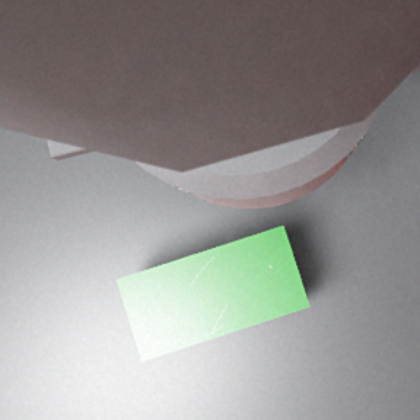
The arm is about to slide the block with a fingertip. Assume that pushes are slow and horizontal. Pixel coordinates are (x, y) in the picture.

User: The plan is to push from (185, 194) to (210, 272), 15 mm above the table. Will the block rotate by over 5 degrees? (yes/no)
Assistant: no

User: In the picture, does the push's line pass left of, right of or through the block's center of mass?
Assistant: Through it

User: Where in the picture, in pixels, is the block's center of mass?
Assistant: (218, 289)

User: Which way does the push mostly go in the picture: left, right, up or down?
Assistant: down
